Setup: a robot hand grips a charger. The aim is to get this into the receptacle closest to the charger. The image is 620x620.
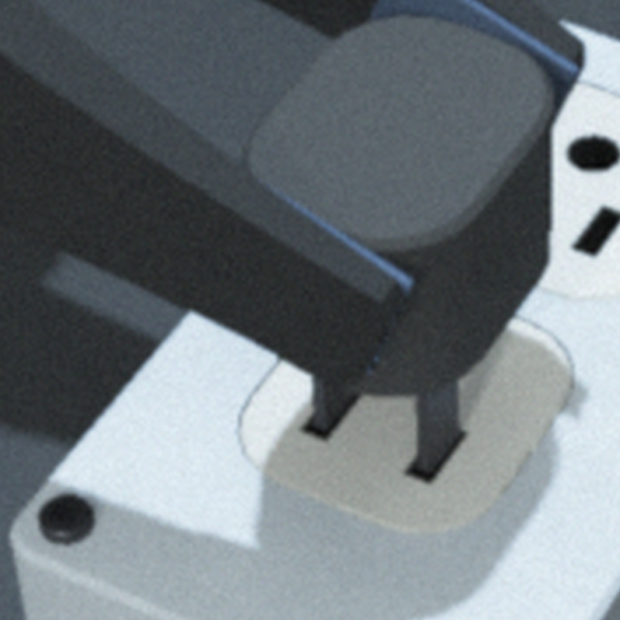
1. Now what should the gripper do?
It's lined up and straight, so slide it straight in.
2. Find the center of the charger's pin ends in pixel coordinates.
(411, 400)
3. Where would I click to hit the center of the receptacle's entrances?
(408, 399)
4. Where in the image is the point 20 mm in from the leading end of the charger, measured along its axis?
(405, 270)
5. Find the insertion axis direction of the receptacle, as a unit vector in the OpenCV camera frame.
[-0.04, 0.69, 0.72]
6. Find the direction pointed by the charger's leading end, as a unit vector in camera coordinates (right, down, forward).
[-0.04, 0.70, 0.72]
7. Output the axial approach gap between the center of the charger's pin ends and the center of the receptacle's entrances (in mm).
0.2 mm
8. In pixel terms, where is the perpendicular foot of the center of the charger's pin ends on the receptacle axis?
(407, 398)
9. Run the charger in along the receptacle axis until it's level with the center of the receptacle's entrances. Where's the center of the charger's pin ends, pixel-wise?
(411, 401)
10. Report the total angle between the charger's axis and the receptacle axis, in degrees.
0°
